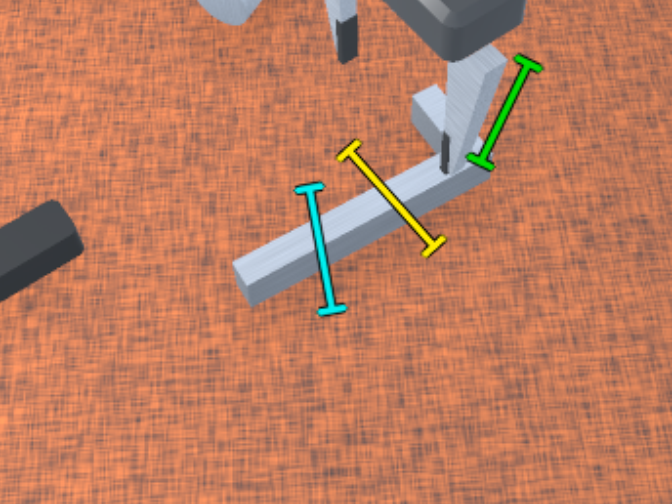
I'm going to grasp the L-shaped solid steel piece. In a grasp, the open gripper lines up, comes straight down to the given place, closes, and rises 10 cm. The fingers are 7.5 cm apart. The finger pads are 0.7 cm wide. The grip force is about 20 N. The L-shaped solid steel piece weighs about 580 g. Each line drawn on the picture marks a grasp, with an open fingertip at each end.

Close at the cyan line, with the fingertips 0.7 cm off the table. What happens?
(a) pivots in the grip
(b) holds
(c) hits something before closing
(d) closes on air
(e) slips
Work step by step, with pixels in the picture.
Open fingertips: [309, 188] and [332, 310]
Way in: clear.
The fingers overlap it by 1.7 cm from their tips.
Width at the pads: 1.9 cm
Once gripped, the pads press on it about 20° from head-on.
Weight: about 580 g
Center of mass: [383, 198], 4.3 cm horizontally from the middle of where it's gripped
That's more twist than the pads can resist.
Answer: a
